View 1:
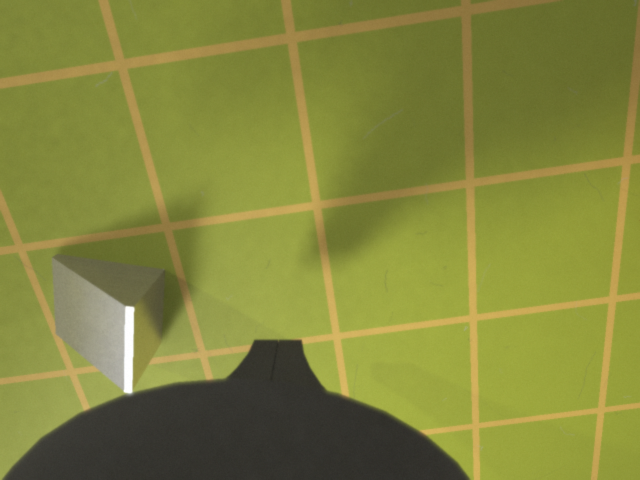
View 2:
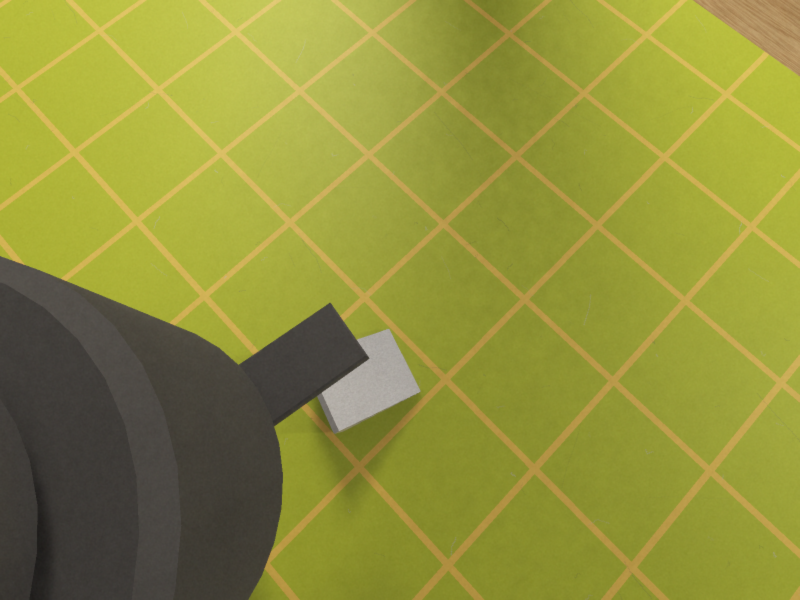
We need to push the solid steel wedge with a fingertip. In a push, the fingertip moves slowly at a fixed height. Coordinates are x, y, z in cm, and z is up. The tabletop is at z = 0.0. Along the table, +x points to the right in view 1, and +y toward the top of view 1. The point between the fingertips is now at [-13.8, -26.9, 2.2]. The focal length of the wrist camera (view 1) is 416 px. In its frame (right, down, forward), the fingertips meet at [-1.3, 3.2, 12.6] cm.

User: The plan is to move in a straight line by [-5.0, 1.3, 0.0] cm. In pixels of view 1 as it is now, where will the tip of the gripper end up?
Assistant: [105, 309]

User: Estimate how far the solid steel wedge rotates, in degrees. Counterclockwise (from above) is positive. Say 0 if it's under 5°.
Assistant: 33

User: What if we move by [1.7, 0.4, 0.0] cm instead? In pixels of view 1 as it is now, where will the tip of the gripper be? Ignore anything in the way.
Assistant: [334, 334]
